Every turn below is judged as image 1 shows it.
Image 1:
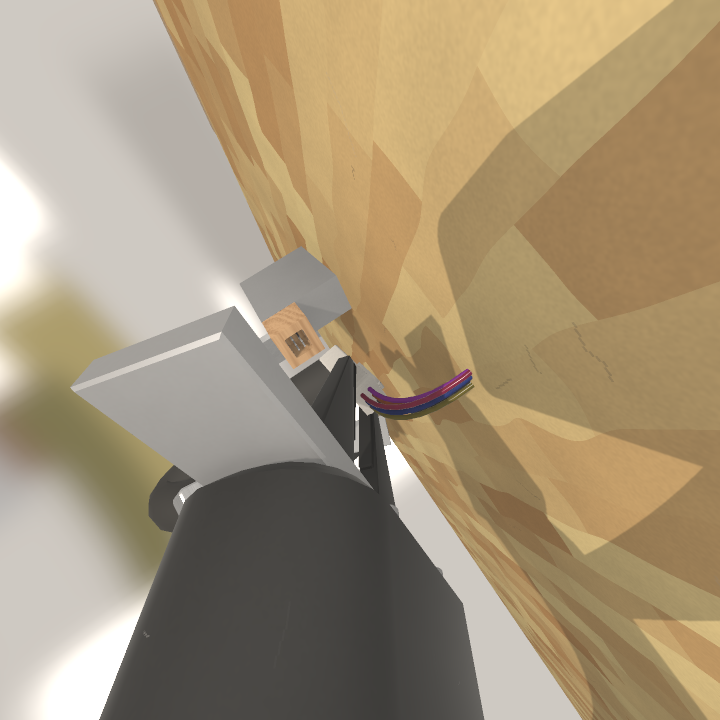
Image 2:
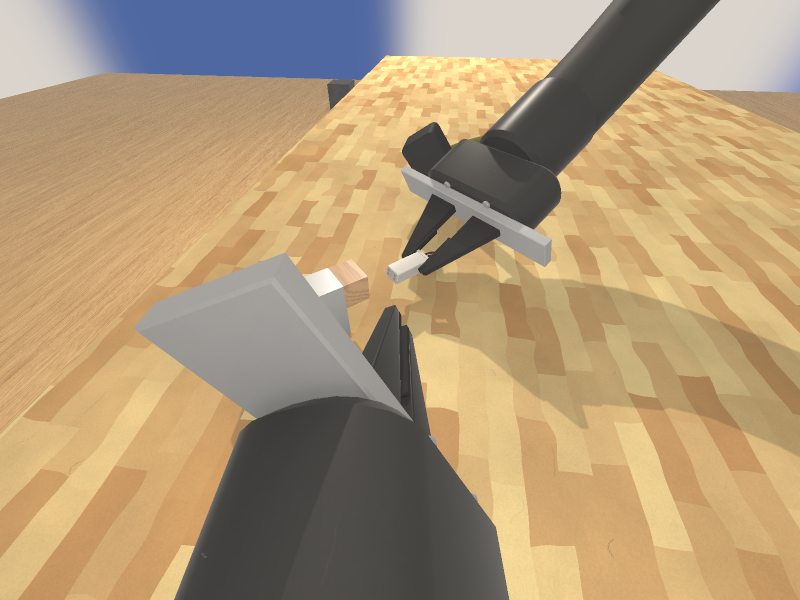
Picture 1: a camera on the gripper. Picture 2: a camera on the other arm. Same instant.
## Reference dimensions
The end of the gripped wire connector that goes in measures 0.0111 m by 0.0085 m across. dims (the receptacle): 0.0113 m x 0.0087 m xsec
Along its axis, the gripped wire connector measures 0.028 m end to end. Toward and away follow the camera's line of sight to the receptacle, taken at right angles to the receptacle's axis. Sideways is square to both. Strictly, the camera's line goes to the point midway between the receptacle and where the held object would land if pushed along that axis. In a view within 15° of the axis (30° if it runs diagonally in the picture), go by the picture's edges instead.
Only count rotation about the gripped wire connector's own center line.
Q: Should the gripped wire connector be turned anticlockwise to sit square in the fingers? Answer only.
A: No
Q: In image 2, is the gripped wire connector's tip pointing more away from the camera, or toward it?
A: Toward
